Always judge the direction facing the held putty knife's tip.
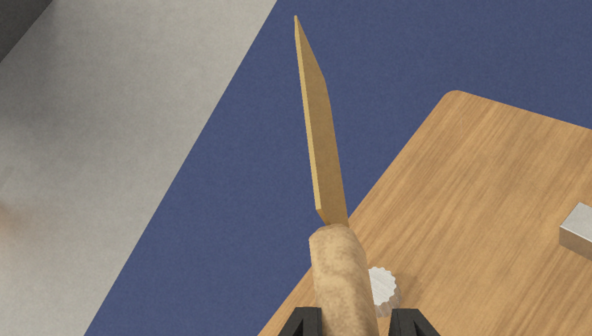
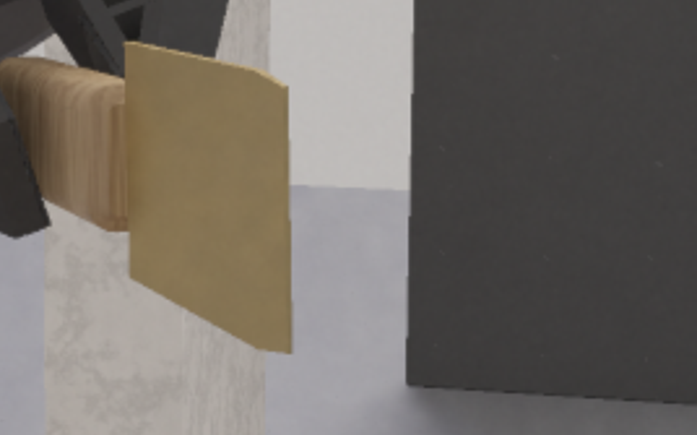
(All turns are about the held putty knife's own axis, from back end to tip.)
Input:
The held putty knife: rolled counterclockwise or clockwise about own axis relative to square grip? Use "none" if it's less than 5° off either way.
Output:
clockwise
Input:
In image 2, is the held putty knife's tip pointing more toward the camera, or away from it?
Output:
toward
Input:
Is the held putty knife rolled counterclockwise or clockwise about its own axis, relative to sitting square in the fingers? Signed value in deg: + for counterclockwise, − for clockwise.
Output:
-19
